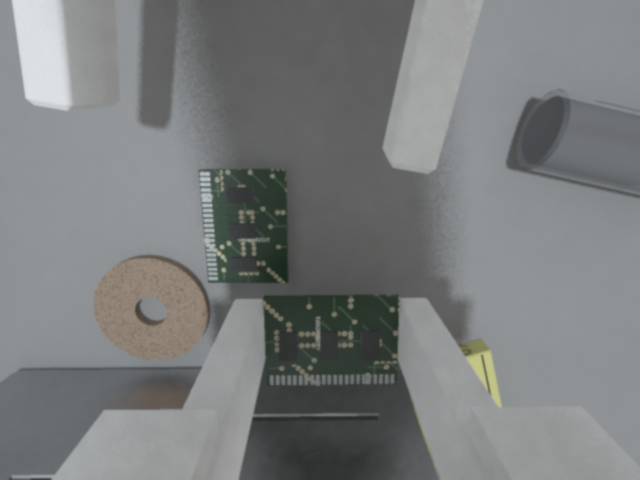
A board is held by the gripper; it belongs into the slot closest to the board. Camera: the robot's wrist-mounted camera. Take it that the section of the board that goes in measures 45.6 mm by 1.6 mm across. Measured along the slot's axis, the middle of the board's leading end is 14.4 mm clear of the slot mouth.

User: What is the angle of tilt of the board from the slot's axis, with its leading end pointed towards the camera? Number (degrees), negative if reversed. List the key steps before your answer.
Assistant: Leading end at (331, 384)
30 mm back along its center line: (331, 302)
If it were straight, that would be at (332, 306)
The difference has a component of 3.6 px farther from the camera
At about 1.32 px/mm, that's 3.6 / 1.32 = 2.7 mm
Its tail end leans asin(2.7 / 30) = 5° that way, so its leading end points closer to the camera
=> 5
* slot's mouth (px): (315, 417)
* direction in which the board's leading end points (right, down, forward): [0.01, 0.98, 0.19]
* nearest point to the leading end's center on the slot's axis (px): (314, 383)
